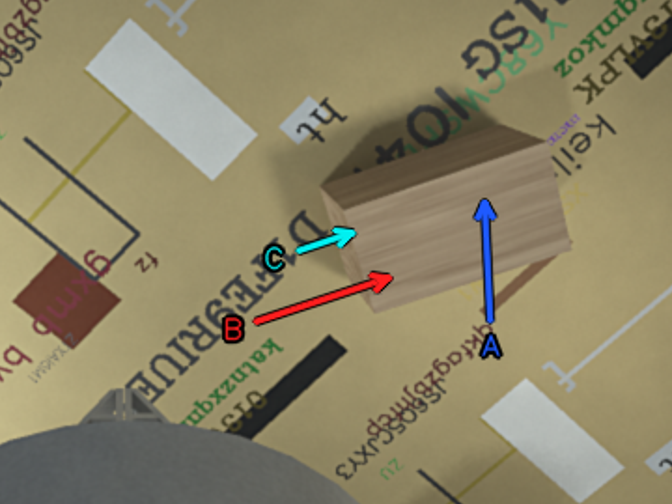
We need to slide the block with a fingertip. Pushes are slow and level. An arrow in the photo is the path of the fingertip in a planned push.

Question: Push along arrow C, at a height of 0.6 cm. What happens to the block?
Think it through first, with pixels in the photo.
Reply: The push goes from (299, 250) to (351, 232).
In the photo, it goes mostly right.
The center of mass is at (439, 216). Projected to the push's height, it's at (429, 209).
The push's line passes through the center of mass.
Pushing right, through the center of mass, slides it with almost no turn.
Answer: It slides along with almost no turn.
